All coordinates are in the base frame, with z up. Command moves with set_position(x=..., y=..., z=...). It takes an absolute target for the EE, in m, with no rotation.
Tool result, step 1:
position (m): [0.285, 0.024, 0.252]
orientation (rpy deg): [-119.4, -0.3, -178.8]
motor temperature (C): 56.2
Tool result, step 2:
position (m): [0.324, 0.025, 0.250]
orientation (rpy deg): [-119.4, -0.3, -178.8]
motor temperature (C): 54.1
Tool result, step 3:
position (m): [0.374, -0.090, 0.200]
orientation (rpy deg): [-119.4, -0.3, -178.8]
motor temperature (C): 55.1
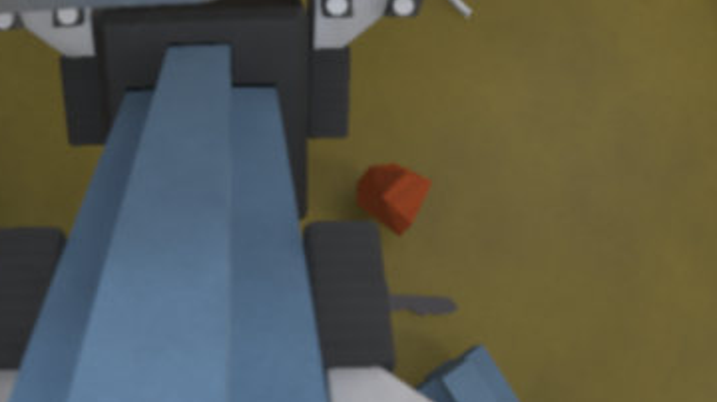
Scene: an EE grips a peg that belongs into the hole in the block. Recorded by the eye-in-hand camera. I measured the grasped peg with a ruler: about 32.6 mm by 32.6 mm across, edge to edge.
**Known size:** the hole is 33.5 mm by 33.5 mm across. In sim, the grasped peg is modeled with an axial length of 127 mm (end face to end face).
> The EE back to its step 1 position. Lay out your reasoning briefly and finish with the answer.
Now at [0.374, -0.090, 0.200]
Move by [-0.089, 0.114, 0.052]
x: 0.374 - 0.089 = 0.285
y: -0.090 + 0.114 = 0.024
z: 0.200 + 0.052 = 0.252
Answer: set_position(x=0.285, y=0.024, z=0.252)

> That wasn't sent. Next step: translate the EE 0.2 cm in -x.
set_position(x=0.372, y=-0.090, z=0.200)
